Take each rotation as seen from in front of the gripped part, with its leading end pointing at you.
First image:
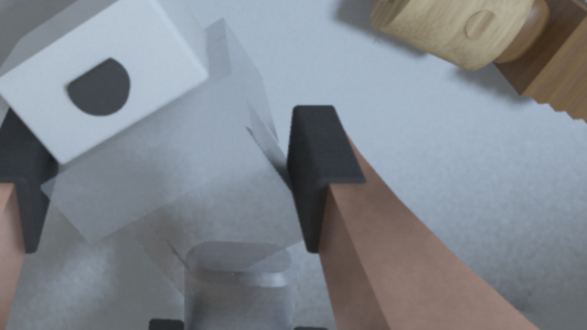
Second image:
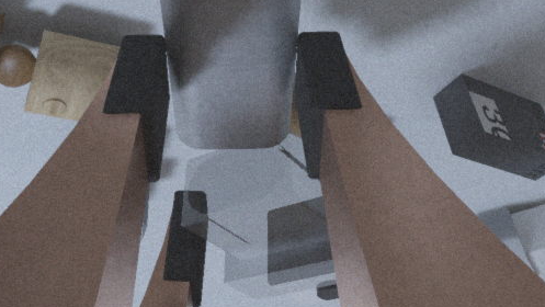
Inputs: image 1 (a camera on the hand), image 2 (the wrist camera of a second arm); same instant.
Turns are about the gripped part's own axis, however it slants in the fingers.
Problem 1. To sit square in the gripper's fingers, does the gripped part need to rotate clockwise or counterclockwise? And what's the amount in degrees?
clockwise, 2 degrees
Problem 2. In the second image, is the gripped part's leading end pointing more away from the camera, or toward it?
toward
